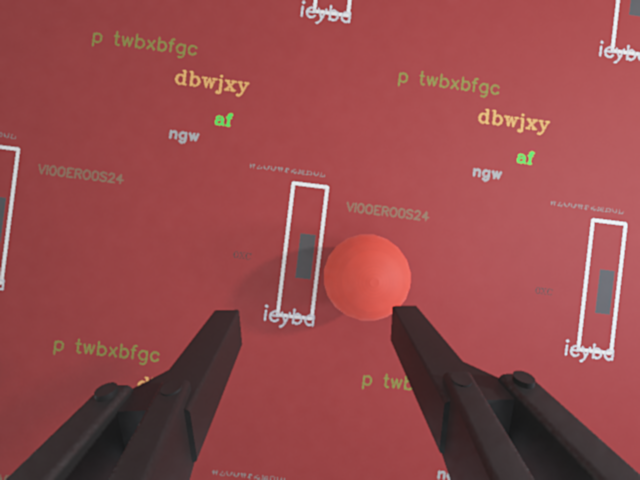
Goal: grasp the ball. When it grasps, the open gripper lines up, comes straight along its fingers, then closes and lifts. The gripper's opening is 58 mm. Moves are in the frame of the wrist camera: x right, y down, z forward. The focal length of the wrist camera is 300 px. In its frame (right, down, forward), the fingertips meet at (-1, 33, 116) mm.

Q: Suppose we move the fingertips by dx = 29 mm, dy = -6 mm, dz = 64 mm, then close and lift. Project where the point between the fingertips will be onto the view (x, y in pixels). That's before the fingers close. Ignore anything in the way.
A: (366, 284)

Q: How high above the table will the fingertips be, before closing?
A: 30 mm

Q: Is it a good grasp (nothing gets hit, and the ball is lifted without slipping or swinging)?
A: Yes

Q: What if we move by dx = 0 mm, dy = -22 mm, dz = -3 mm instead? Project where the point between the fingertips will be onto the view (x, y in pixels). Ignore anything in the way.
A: (316, 269)

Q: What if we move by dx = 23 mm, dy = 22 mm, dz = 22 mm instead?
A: (366, 360)

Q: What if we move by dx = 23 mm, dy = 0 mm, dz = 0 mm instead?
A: (376, 325)

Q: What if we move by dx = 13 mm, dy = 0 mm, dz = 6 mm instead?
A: (348, 321)

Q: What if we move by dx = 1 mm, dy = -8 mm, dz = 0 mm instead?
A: (319, 306)

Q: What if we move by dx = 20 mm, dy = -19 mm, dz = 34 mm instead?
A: (357, 269)
